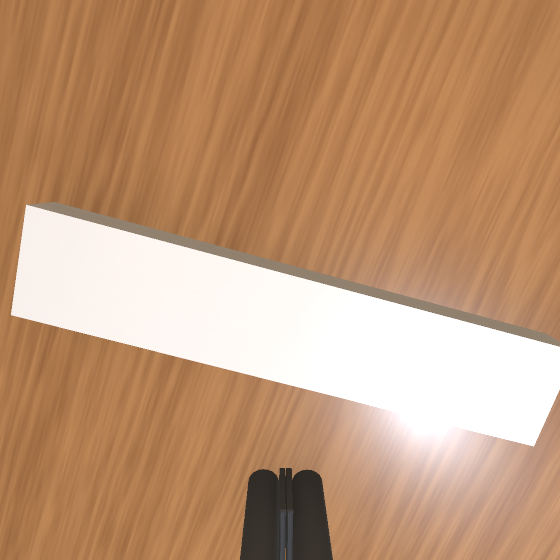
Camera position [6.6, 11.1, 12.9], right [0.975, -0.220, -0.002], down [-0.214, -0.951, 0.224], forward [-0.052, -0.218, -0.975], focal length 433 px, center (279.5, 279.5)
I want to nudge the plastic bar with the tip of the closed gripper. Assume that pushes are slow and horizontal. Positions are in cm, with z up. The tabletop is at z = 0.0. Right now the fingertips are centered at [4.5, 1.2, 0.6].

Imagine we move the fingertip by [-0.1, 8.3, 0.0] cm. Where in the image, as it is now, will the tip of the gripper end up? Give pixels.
[217, 255]

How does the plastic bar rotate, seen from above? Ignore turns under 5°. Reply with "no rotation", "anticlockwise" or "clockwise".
clockwise
